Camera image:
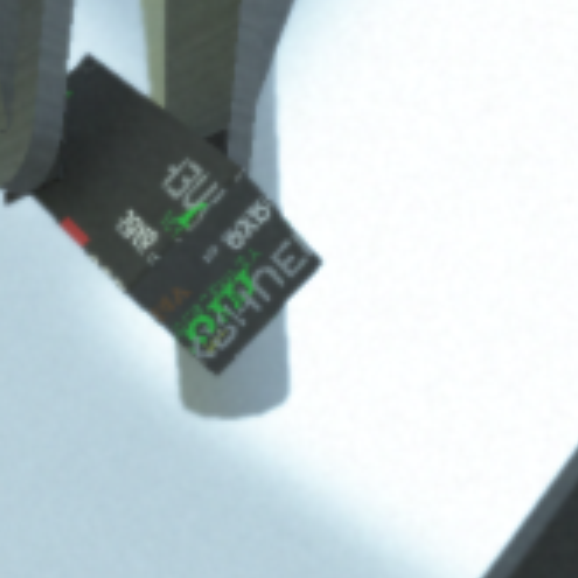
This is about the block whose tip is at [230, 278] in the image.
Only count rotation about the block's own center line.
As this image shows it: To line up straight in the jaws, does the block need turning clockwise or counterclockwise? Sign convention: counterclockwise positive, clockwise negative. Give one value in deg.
+25

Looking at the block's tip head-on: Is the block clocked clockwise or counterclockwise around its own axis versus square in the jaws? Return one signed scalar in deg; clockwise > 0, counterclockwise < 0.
+25
